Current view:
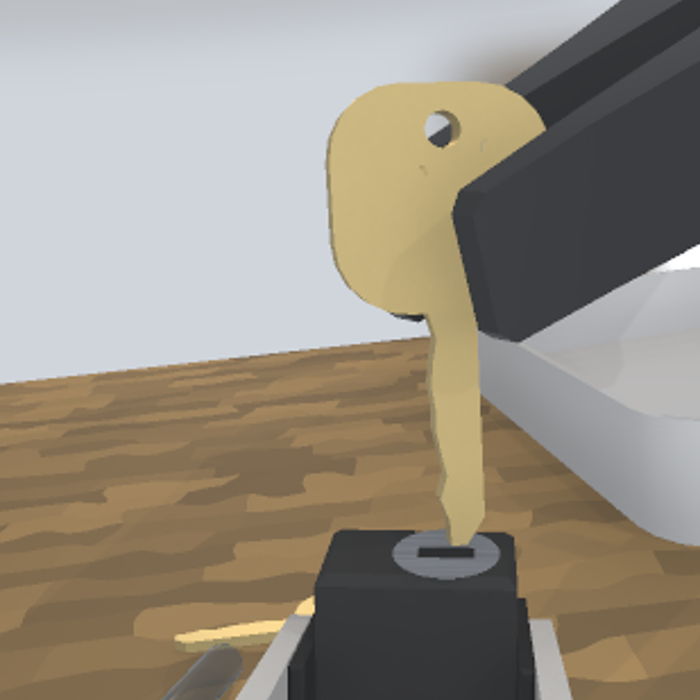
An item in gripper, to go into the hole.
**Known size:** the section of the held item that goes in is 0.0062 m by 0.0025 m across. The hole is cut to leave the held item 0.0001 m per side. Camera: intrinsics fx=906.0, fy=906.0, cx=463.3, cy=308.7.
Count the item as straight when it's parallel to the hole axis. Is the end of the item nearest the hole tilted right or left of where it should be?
right

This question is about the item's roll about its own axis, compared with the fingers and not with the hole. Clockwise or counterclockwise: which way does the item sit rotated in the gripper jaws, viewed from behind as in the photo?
Clockwise

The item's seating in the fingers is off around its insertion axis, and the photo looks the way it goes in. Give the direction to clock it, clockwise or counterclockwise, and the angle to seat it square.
counterclockwise, 31°

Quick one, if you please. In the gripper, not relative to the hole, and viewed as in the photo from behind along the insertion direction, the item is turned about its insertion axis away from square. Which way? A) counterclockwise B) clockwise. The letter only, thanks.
B

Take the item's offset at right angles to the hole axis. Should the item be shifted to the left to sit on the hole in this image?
Yes

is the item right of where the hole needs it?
yes

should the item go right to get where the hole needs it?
no

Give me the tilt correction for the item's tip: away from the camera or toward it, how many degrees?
Away from the camera, 5°

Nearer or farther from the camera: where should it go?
nearer

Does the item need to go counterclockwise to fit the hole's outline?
No

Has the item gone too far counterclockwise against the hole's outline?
Yes
